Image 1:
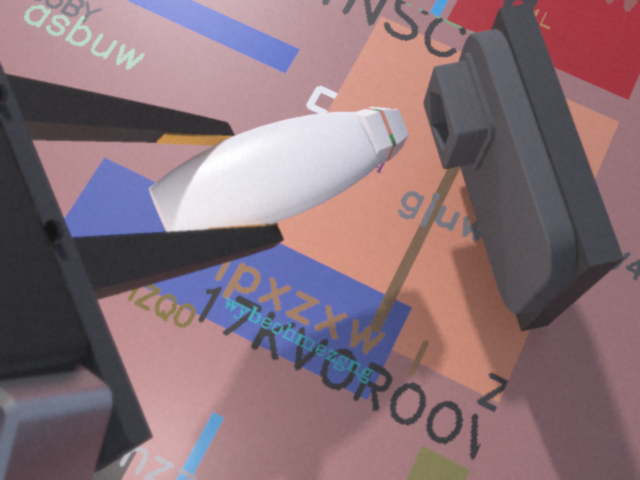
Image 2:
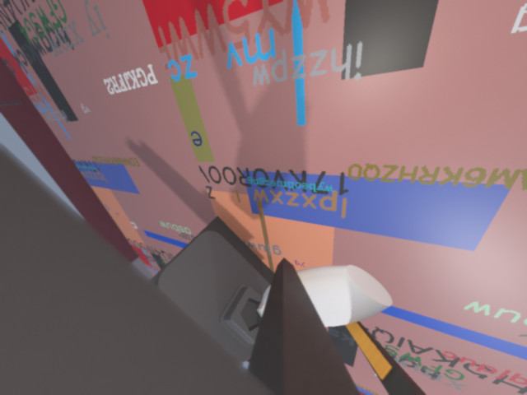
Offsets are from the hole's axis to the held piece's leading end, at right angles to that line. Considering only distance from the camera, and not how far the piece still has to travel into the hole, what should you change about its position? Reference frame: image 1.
Move it closer to the camera
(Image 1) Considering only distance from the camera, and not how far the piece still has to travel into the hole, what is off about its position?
It is too far from the camera
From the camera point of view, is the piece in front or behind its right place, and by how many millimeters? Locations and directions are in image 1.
Behind, 2.8 mm
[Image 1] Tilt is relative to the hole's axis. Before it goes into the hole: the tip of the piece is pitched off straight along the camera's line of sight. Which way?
Away from the lens
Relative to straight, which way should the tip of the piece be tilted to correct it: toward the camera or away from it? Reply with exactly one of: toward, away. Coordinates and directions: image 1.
toward
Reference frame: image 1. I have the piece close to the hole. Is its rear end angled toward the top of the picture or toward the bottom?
Bottom
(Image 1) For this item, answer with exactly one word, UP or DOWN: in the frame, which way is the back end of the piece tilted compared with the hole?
DOWN
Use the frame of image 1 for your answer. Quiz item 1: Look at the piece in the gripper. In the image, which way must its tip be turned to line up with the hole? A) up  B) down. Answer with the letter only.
B
